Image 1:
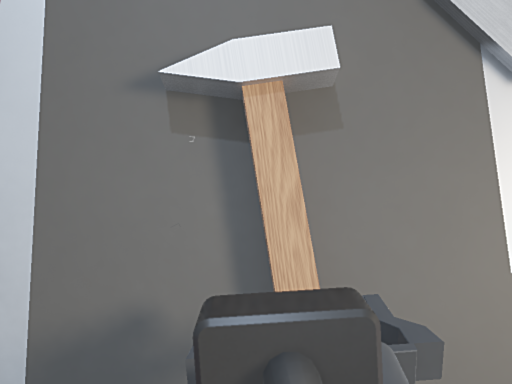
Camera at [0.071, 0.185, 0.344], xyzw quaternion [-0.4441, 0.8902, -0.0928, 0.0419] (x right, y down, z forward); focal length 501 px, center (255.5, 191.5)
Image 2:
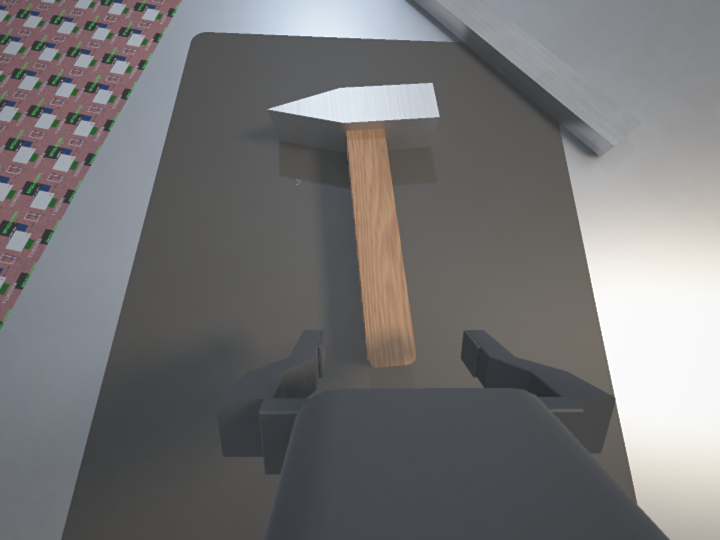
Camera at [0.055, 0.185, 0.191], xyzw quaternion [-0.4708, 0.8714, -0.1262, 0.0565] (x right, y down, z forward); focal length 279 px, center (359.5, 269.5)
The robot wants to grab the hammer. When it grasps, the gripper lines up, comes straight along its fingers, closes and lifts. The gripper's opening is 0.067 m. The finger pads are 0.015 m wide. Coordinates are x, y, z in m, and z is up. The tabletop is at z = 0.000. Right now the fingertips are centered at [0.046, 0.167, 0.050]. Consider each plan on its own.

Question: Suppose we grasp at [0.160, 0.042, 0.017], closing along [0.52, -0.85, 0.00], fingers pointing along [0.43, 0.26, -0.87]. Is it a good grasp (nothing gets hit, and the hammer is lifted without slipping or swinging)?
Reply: No

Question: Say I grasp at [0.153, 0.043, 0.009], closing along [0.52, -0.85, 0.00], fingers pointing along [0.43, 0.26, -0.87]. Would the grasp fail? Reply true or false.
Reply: true

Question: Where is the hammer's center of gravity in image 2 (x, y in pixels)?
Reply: [368, 129]

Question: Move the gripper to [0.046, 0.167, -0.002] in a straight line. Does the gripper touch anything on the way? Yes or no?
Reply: Yes

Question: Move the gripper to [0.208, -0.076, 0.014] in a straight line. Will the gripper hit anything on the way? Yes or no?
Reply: Yes
